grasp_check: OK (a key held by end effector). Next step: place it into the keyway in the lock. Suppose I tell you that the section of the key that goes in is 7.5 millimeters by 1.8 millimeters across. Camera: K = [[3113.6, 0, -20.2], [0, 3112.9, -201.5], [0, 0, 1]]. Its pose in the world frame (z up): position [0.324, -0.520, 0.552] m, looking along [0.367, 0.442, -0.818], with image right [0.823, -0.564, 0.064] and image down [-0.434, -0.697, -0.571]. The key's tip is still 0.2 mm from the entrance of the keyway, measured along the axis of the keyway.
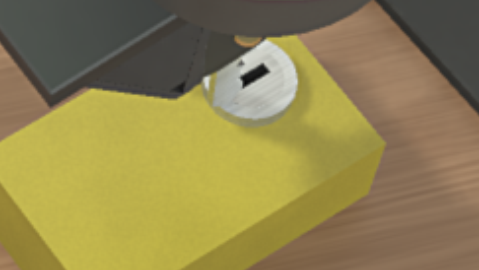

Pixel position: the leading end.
(224, 99)
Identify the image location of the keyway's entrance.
(250, 77)
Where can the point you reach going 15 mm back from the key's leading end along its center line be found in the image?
(229, 64)
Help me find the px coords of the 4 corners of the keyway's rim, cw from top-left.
(229, 82), (263, 62), (270, 72), (237, 92)
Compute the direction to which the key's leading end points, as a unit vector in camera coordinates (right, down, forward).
[0.00, 0.53, 0.85]
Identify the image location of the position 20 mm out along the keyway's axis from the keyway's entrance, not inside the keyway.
(264, 25)
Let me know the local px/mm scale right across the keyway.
5.1
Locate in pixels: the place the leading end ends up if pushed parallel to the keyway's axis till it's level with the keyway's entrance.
(224, 100)
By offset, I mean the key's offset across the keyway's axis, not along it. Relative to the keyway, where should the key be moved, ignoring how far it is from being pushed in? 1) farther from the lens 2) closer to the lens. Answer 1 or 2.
1
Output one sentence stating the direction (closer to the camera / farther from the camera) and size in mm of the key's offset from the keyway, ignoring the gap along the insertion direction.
The key is 7 mm closer to the camera.
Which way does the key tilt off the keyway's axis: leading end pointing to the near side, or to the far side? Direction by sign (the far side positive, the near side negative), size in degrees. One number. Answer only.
4
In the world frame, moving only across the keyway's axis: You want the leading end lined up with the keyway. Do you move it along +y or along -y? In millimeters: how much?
1 mm +y
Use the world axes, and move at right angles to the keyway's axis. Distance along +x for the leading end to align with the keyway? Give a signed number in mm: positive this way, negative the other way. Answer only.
8
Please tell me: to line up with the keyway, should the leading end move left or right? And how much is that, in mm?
4 mm right
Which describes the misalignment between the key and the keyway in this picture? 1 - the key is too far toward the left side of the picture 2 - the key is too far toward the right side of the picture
1
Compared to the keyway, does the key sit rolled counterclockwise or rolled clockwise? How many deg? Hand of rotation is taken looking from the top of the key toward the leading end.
0°
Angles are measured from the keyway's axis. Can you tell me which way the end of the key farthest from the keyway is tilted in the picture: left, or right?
Left
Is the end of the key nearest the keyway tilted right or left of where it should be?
right
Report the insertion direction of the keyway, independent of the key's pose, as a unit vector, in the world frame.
[0.00, 0.00, -1.00]
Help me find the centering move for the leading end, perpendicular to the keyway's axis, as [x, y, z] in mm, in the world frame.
[7.5, 1.3, 0.0]
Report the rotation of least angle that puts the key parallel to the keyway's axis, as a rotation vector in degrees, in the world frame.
[0, 5, 0]
